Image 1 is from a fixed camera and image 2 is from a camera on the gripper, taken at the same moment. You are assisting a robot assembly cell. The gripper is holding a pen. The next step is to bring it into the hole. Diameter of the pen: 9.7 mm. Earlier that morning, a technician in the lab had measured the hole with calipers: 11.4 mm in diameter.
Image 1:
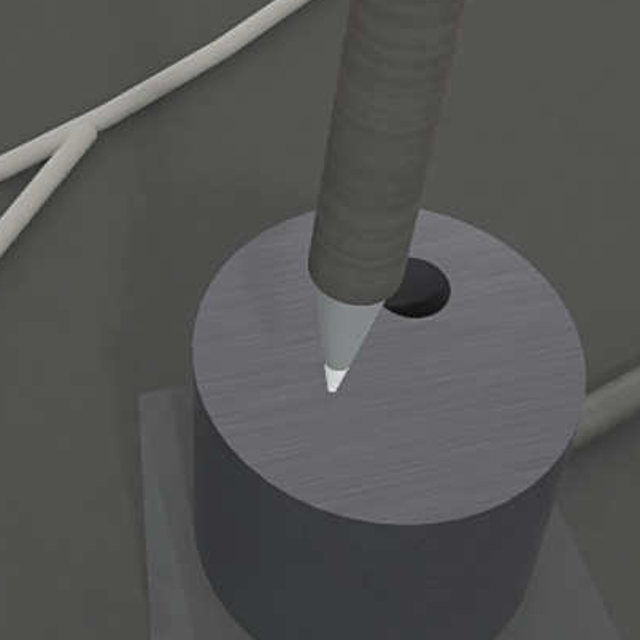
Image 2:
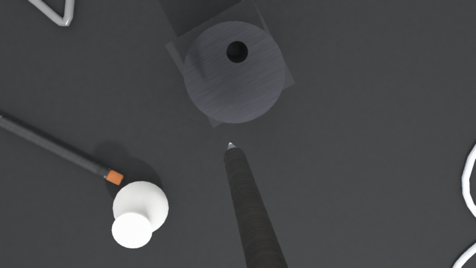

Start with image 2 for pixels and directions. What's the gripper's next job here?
Tilt the pen's back end 3° to the left, pivoting on its leading end. Shift the pen 5.0 mm to the right and 41.1 mm toward the top of the picture. Then push it straight in.
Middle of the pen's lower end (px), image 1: [331, 388]
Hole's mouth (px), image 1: [411, 287]
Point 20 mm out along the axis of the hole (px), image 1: [426, 191]
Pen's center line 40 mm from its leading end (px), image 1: [383, 127]
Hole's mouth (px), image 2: [237, 52]
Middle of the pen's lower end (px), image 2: [230, 143]
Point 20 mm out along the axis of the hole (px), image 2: [239, 55]
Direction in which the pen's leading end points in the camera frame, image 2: [-0.11, -0.29, 0.95]
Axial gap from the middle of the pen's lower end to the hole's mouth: 28.6 mm
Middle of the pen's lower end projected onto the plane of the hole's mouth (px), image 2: [228, 127]
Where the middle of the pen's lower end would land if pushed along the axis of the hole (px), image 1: [317, 527]
